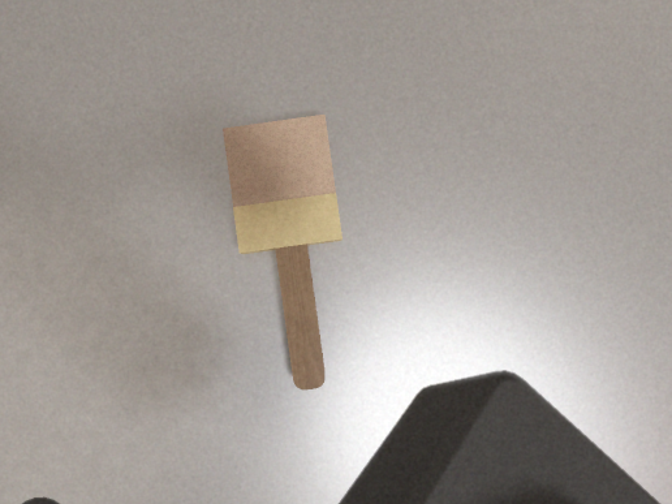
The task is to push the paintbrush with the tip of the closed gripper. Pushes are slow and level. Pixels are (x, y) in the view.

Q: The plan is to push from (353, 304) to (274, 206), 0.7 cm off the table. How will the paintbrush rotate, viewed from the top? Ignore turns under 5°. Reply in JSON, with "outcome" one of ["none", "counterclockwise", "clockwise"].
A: {"outcome": "none"}
